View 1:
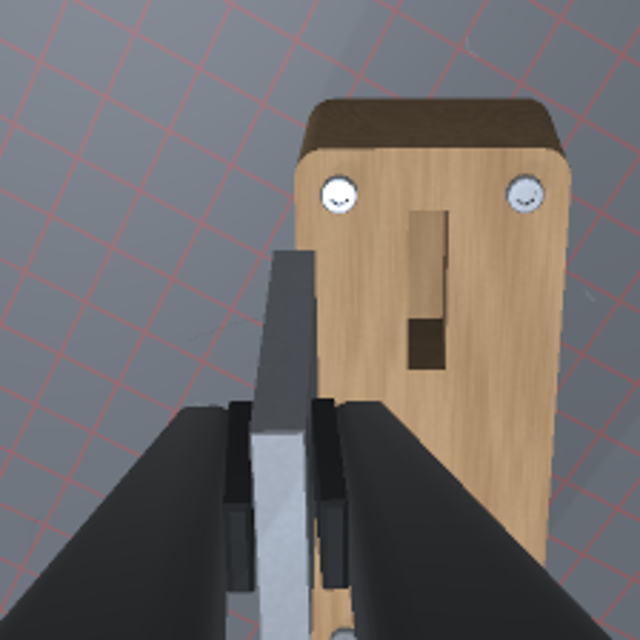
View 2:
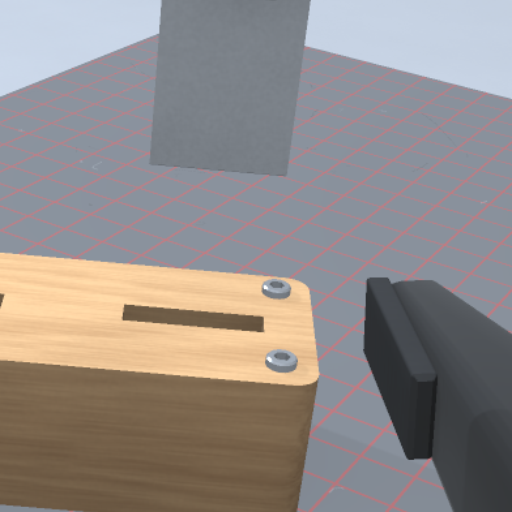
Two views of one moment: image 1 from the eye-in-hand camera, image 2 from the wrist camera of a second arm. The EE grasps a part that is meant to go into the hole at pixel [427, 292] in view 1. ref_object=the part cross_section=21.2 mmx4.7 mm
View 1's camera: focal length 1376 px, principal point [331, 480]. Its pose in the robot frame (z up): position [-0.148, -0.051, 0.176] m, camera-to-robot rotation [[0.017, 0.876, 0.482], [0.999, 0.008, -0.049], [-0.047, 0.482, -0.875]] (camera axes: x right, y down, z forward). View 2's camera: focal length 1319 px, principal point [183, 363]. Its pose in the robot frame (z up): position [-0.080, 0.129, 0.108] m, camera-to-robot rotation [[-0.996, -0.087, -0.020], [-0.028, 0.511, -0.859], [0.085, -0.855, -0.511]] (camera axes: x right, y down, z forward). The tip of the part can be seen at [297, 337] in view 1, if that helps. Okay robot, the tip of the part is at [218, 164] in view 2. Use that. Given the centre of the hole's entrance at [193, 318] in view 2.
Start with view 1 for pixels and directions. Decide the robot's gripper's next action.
Swing the part's rear end 2 degrees to the left, pivoting on its leading end. Shift the part 15.3 mm to the right and 0.8 mm away from the viewer. Then push it straight in.
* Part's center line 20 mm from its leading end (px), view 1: [291, 414]
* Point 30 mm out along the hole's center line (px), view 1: [431, 392]
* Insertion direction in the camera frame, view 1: [0.05, -0.48, 0.87]
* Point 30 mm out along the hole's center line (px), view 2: [212, 133]
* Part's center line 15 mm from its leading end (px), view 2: [227, 72]
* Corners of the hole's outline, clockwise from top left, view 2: [124, 304], [263, 316], [264, 332], [121, 320]
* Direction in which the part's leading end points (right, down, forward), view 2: [-0.08, 0.83, 0.54]
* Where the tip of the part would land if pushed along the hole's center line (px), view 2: [206, 274]
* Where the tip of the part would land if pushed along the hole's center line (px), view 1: [307, 278]
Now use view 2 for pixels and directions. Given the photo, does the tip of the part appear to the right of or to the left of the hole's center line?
Right
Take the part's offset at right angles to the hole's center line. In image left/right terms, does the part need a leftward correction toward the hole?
Yes
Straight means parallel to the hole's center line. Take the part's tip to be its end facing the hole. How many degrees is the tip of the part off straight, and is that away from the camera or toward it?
2°, away from the camera
